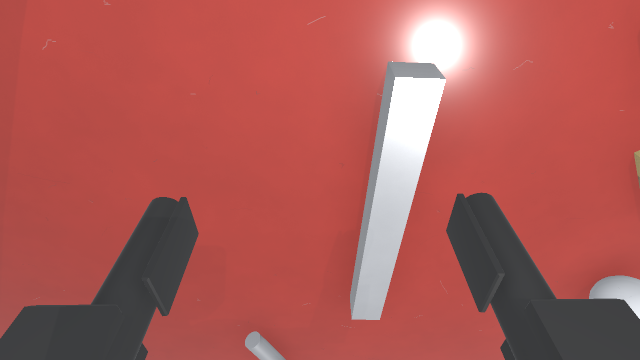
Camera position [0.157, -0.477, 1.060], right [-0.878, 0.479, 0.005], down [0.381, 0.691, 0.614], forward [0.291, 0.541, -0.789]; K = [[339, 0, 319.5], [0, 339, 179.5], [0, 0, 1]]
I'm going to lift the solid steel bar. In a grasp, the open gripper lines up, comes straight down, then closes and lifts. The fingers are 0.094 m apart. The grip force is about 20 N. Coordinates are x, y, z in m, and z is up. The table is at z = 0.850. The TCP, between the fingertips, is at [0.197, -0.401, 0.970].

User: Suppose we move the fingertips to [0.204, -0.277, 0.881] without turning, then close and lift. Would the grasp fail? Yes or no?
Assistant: Yes
